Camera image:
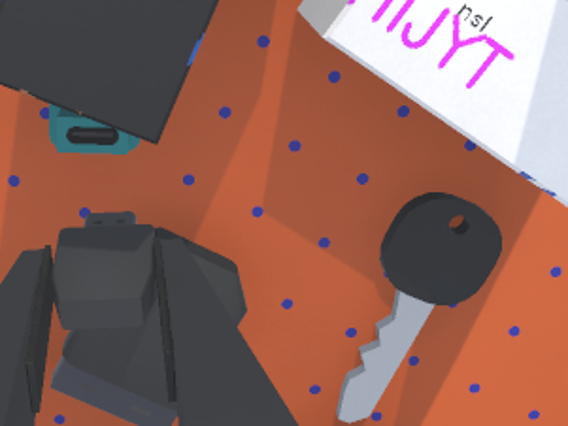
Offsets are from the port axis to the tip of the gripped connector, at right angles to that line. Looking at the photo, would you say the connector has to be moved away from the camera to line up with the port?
No

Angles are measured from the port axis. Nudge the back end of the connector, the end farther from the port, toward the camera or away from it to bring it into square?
Toward the camera

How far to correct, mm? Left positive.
5 mm

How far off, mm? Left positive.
-5 mm

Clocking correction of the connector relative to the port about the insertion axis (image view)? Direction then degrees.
CW 5 deg

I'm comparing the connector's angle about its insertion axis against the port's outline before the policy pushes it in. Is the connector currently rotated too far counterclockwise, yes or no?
Yes.

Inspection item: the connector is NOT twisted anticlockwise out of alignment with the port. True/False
False
